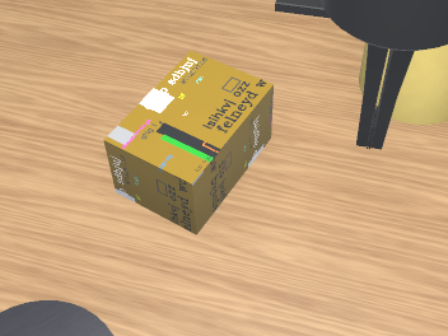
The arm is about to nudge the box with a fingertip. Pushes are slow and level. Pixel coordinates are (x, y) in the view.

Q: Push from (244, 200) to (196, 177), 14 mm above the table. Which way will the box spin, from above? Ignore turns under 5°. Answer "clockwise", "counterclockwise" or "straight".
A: clockwise

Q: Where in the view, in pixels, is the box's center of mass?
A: (193, 139)

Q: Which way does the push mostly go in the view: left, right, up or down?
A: left
